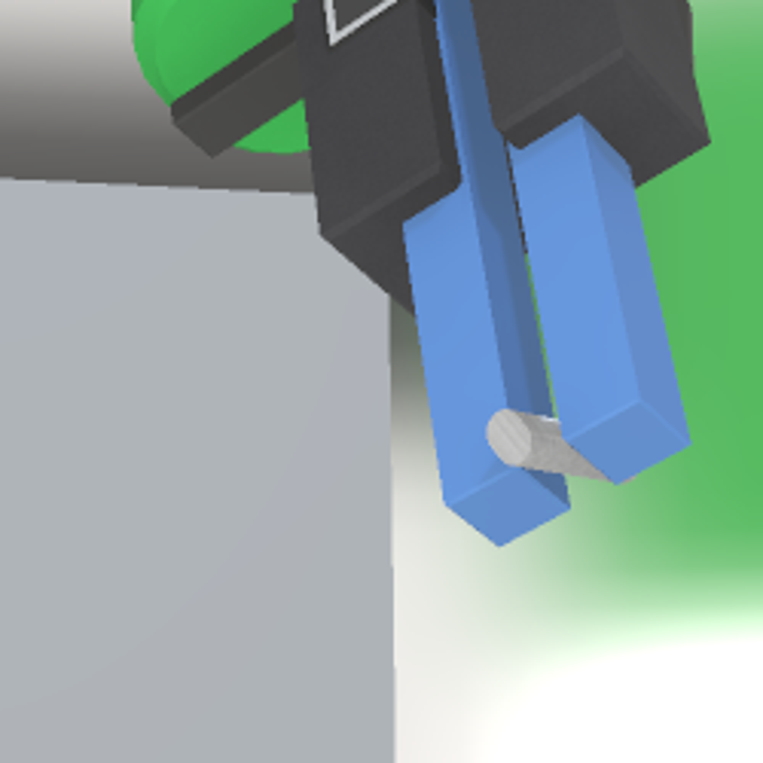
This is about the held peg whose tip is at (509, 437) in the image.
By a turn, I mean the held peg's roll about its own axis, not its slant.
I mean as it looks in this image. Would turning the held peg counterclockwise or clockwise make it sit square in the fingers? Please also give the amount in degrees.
18° clockwise

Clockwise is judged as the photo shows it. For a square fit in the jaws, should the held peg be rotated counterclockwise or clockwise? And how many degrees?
18° clockwise

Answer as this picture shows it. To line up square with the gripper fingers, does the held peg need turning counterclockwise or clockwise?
clockwise
